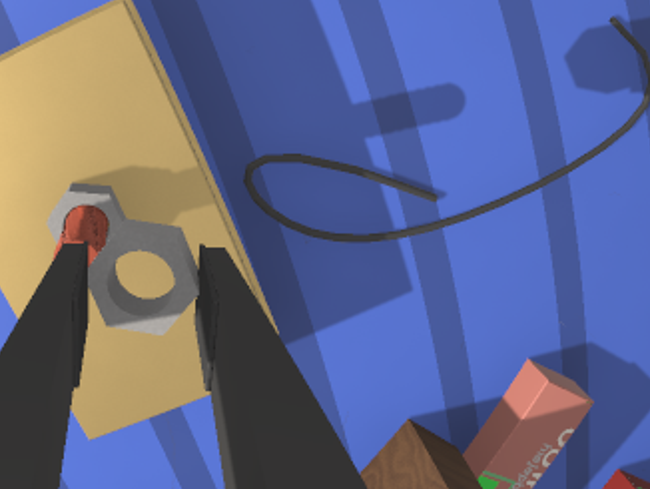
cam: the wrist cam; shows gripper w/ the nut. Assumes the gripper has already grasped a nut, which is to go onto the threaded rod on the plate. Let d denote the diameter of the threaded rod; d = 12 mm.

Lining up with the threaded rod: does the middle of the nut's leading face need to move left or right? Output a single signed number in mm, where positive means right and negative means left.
-15.3
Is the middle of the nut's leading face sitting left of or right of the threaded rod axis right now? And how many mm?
right, 15.3 mm
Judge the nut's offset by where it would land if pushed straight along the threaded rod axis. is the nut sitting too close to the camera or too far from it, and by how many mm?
too close to the camera, 9.3 mm
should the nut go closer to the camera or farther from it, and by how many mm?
farther from the camera, 9.3 mm
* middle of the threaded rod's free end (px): [77, 263]
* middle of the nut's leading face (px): [147, 268]
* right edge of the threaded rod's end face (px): [101, 266]
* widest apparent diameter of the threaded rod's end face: 49 px
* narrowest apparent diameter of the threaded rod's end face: 45 px
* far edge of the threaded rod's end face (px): [74, 285]
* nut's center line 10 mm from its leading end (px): [140, 283]
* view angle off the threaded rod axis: 21°
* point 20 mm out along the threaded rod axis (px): [68, 297]
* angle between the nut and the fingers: 10°
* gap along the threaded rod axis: 21.9 mm
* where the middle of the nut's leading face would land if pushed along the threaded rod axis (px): [146, 234]
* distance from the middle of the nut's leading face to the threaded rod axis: 17.9 mm
